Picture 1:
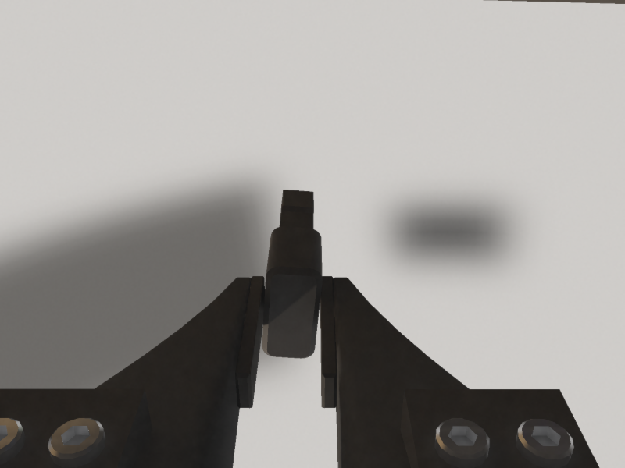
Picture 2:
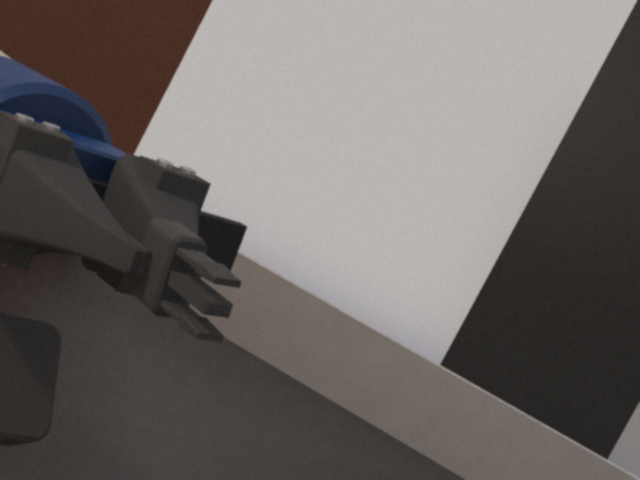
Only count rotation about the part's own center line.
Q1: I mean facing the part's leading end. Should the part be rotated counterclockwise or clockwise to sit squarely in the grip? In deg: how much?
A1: Clockwise, 4.9°

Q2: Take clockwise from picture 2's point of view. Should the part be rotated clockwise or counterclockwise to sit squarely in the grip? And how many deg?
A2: Clockwise, 4.9°

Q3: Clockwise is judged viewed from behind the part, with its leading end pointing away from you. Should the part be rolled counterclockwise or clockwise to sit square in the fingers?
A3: Counterclockwise

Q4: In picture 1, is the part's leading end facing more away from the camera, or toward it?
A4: Away
